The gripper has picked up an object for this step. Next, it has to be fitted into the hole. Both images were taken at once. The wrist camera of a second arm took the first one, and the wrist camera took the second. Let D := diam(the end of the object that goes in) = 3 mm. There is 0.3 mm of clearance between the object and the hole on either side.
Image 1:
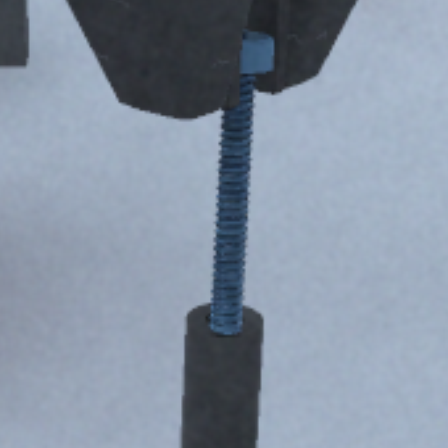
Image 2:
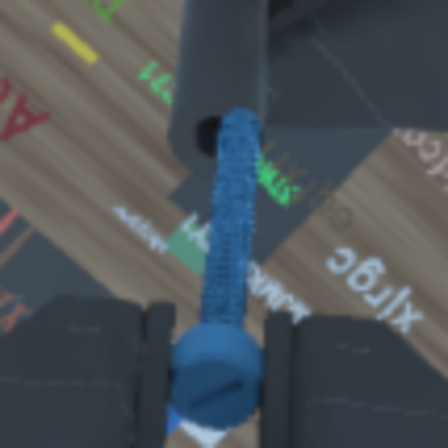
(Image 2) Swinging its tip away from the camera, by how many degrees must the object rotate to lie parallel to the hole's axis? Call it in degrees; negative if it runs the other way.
1
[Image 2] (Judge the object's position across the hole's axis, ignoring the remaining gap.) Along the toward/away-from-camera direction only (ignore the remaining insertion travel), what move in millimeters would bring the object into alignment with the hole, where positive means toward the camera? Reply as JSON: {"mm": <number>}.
{"mm": -1.3}
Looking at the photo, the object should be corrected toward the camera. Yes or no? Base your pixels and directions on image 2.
No
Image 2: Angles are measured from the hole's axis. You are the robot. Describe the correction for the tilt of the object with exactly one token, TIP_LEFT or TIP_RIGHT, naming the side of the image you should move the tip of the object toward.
TIP_LEFT
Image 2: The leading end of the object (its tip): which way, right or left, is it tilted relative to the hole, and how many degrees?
Right, 2°
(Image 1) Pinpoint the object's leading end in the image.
[225, 328]
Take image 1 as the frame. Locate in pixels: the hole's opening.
[224, 319]
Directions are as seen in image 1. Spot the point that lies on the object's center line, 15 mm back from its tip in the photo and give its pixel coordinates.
[234, 166]
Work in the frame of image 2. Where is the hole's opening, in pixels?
[215, 136]
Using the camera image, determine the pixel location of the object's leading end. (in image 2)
[241, 124]
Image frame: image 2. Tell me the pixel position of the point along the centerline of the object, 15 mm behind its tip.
[227, 261]
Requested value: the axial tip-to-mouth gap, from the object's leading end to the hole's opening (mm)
0.2
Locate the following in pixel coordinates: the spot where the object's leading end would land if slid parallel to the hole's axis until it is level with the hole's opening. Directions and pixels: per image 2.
[241, 123]
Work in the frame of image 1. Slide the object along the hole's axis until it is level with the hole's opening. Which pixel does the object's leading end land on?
[225, 330]
